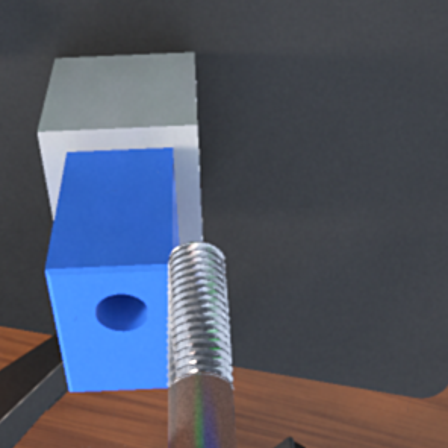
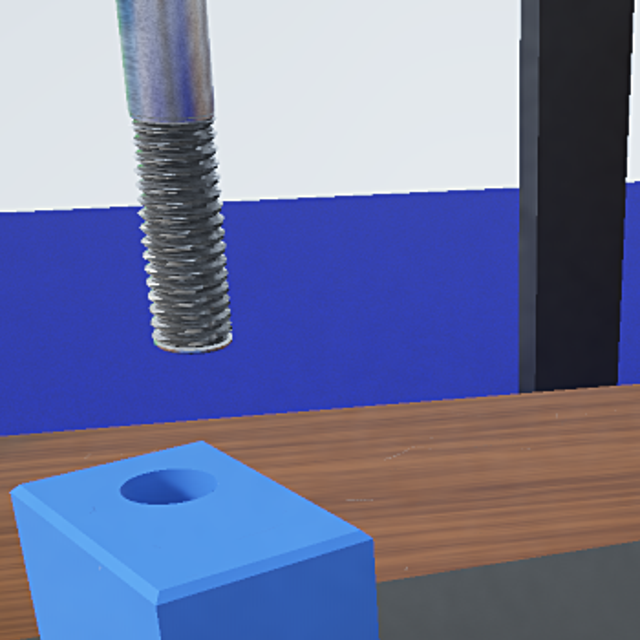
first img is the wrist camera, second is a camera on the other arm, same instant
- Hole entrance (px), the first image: (122, 313)
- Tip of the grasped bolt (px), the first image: (196, 259)
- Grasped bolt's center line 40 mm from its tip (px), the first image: (201, 434)
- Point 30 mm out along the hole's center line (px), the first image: (114, 421)
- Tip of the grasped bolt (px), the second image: (193, 342)
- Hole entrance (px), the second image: (169, 486)
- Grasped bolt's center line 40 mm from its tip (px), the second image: (165, 45)
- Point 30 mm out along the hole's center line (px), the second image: (136, 252)
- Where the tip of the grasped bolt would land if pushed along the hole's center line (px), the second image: (201, 409)
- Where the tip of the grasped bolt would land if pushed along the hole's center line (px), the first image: (195, 226)
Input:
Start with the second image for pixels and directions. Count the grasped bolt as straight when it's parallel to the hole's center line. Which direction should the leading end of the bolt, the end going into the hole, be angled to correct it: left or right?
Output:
right
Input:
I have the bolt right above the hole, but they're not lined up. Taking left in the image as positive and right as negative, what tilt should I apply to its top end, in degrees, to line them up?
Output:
2°
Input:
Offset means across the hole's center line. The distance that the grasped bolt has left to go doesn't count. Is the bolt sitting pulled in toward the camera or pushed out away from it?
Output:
Pushed out away from the camera, 31.3 mm.
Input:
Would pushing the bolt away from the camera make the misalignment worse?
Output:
Yes
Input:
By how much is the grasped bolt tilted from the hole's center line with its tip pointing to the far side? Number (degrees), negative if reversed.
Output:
3
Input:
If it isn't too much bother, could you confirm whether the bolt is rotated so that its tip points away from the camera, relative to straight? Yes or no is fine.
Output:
Yes
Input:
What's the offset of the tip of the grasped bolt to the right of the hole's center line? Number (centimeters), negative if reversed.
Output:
0.59
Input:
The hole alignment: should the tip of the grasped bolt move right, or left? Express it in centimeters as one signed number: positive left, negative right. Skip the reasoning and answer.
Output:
0.59
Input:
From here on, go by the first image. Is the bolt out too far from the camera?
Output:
No
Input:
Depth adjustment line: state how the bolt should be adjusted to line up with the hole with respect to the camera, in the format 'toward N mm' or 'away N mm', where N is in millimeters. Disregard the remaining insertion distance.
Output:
away 27.4 mm
